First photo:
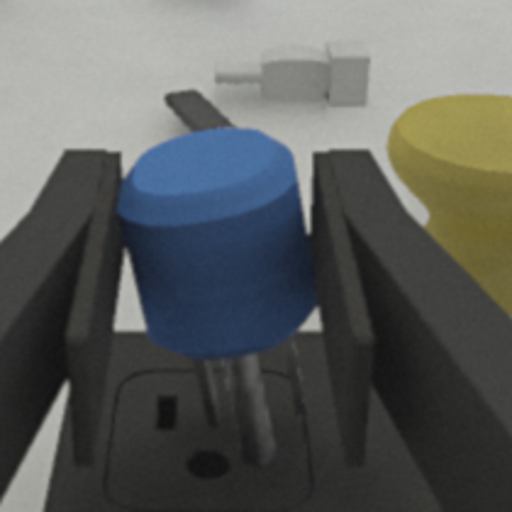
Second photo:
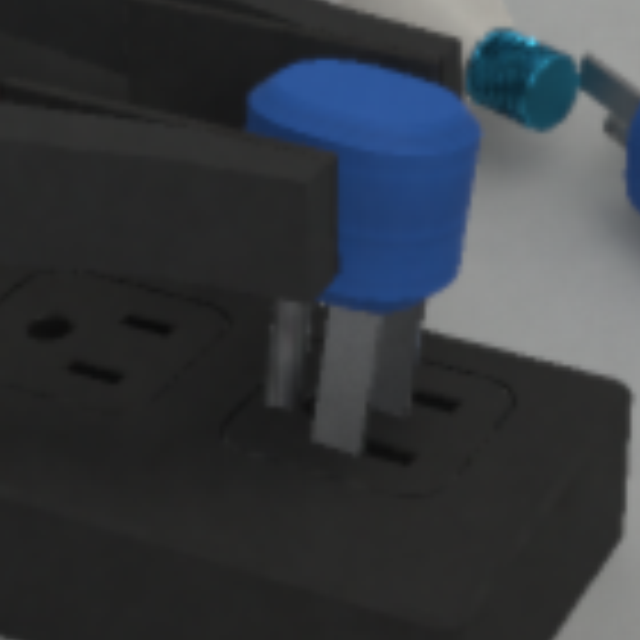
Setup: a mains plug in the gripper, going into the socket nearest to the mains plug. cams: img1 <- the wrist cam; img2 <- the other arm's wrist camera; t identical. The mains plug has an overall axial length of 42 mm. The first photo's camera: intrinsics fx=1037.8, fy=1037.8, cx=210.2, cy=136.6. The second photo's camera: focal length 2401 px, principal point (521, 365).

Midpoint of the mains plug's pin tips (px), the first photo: (258, 431)
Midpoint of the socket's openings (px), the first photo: (208, 434)
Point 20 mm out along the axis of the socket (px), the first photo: (208, 318)
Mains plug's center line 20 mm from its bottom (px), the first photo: (232, 308)
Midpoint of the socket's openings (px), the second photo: (369, 414)
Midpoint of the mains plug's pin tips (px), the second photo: (323, 417)
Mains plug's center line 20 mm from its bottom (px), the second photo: (344, 266)
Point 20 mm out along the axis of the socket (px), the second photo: (368, 276)
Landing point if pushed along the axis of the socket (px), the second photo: (323, 437)
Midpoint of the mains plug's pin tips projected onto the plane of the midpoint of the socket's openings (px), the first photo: (257, 448)
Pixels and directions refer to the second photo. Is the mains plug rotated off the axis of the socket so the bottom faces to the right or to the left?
Left
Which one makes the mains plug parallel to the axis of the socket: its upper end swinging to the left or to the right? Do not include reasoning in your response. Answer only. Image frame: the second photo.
Left
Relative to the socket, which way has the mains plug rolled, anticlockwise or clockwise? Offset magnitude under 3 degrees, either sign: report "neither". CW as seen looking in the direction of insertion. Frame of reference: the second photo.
neither
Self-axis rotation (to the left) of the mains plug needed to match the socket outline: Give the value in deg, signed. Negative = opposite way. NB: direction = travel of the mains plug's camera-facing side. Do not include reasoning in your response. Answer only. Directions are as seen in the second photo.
+0.3
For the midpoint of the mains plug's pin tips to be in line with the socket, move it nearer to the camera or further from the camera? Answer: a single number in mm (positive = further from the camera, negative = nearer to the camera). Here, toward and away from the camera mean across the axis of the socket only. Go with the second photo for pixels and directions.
+5
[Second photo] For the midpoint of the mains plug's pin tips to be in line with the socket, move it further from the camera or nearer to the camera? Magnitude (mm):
Further, 5 mm
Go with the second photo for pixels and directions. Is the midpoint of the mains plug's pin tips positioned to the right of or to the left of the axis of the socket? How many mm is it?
Left, 6 mm
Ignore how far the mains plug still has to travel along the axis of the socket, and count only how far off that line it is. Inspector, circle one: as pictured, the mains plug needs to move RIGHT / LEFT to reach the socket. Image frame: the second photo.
Right
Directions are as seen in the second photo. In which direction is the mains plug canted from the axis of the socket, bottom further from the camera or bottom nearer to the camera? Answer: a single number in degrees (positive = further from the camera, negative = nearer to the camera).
-7.9
